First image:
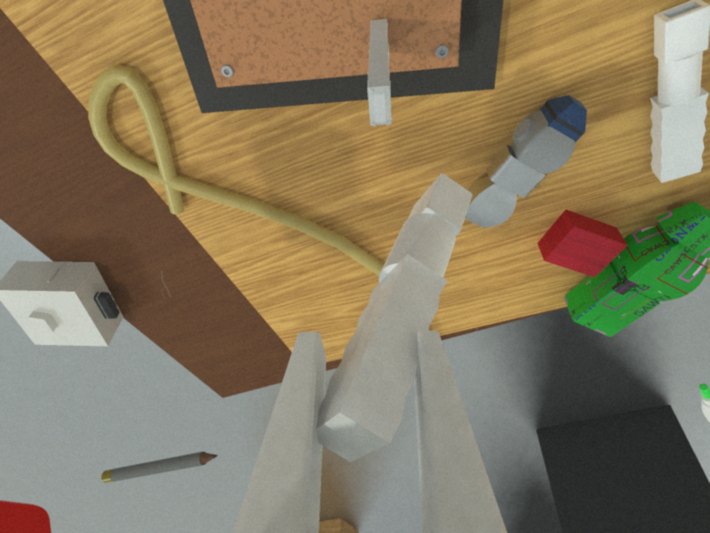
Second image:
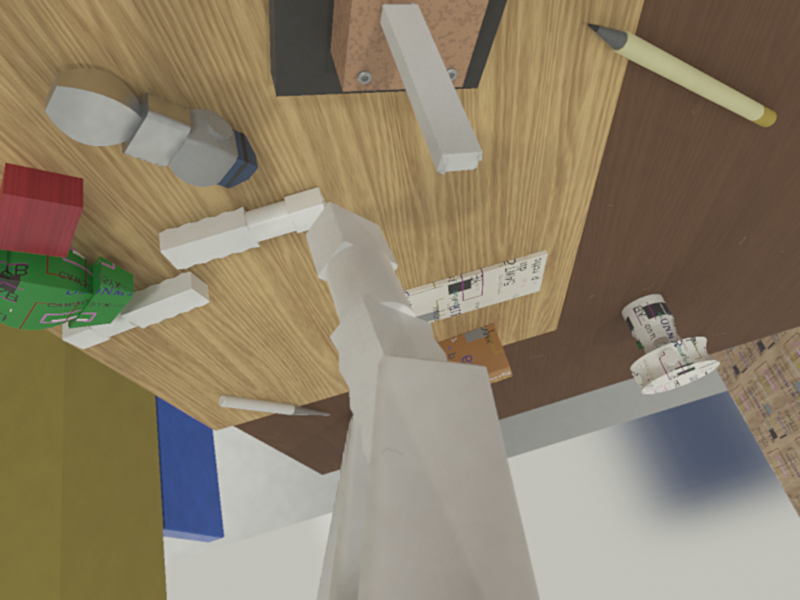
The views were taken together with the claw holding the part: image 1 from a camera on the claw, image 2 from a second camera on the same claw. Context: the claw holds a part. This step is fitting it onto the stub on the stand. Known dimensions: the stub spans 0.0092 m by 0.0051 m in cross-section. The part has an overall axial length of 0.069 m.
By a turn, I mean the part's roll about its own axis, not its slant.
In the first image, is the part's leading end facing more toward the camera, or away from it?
away
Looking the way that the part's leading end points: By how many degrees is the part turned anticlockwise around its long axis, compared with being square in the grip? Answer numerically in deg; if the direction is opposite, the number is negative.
-29
